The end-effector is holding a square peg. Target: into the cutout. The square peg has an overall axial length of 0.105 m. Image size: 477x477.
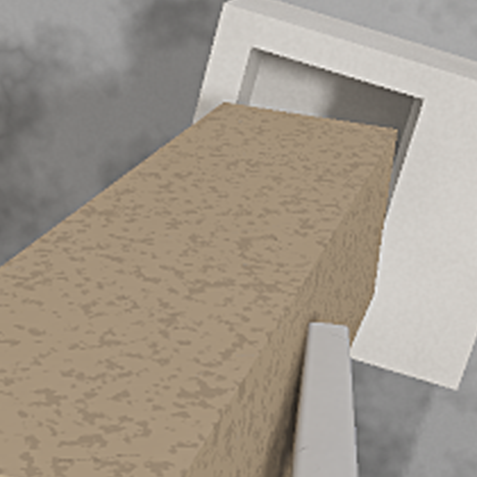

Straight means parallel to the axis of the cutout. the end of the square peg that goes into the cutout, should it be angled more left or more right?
left
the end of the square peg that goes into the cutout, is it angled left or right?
right
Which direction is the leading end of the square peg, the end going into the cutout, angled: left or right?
right
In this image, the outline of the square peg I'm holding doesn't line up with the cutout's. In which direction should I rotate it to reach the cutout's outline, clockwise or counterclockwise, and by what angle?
Clockwise, 10°.
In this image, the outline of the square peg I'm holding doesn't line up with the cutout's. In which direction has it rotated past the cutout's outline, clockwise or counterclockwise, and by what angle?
Counterclockwise, 10°.
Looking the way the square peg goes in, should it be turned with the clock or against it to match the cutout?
With it
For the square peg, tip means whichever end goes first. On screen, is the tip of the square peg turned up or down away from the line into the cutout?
up
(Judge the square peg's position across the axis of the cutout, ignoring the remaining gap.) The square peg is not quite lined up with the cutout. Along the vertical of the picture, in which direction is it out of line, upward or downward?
Downward
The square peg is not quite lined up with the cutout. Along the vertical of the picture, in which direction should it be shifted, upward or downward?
Upward
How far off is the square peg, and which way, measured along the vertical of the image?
1.8 mm toward the bottom
